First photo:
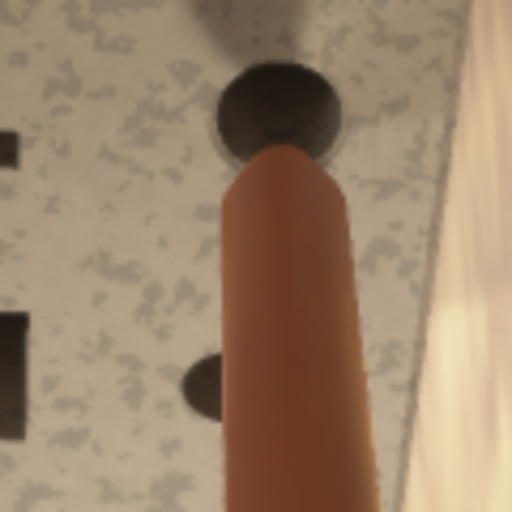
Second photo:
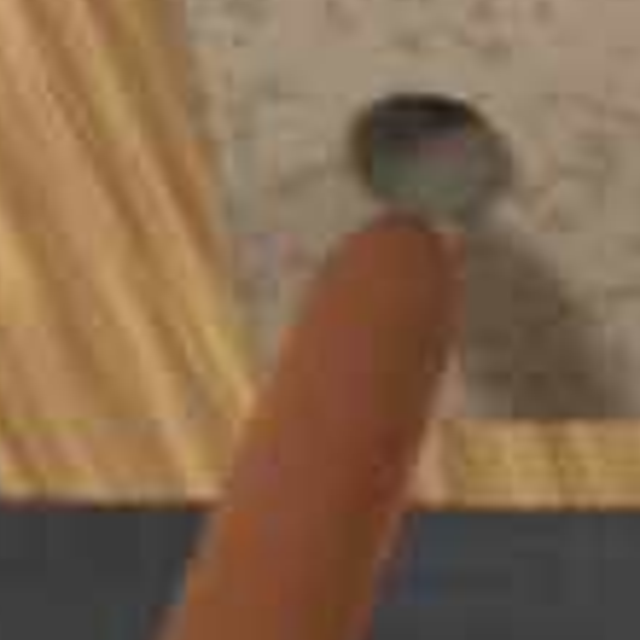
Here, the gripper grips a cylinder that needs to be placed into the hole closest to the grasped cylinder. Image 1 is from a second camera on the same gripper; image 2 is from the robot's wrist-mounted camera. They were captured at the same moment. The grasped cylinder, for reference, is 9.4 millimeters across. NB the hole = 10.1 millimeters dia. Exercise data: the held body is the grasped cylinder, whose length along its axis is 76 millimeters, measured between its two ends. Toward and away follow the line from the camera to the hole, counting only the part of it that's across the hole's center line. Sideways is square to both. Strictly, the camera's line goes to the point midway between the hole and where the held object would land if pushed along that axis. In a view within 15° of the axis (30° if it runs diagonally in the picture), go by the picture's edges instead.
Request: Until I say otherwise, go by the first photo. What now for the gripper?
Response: It's lined up and straight, so push it straight in.
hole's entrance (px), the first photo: x=279, y=121
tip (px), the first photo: x=281, y=175
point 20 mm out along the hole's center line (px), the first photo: x=288, y=257
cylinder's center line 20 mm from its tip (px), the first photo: x=290, y=324
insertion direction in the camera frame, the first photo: [-0.02, -0.51, 0.86]
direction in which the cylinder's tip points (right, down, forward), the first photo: [-0.02, -0.50, 0.86]
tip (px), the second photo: x=403, y=247
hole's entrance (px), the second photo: x=429, y=166
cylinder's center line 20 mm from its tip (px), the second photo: x=329, y=453
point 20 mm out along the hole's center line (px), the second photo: x=360, y=357
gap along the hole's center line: 8.7 mm
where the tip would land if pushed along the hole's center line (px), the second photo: x=431, y=168
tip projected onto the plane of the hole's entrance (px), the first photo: x=277, y=120

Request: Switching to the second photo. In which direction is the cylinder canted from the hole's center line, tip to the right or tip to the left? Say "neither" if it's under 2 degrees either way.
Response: neither

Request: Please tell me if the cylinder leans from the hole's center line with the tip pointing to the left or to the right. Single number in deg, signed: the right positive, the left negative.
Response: -0.1
